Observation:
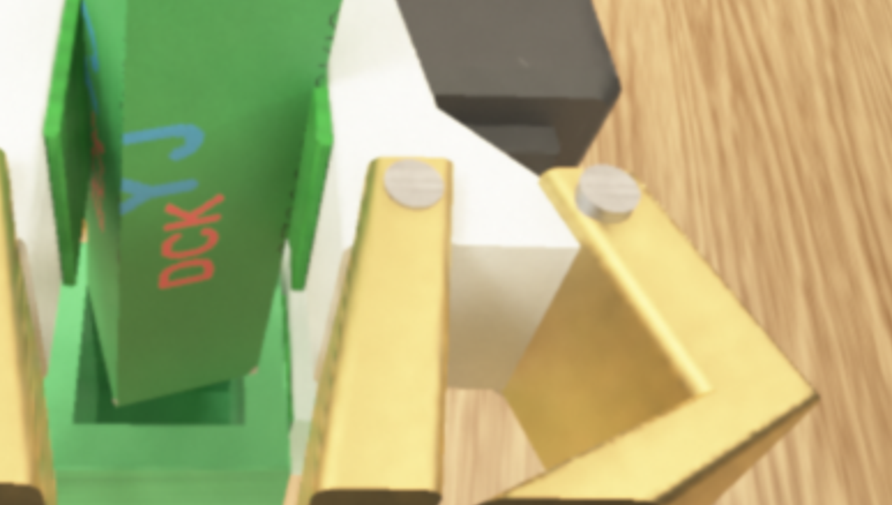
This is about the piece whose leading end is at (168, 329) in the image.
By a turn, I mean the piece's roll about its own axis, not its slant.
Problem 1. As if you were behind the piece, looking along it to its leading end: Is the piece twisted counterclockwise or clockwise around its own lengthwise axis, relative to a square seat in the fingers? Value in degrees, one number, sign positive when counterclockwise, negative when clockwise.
16.8
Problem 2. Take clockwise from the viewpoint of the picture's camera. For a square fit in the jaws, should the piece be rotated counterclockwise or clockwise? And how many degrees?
clockwise, 16.8°
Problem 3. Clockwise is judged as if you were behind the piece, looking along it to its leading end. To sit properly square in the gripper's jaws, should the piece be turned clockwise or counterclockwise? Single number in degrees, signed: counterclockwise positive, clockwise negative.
-16.8
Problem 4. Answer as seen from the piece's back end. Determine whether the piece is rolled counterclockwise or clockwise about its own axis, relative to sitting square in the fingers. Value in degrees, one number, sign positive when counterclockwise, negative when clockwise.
16.8
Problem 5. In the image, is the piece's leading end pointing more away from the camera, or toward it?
away
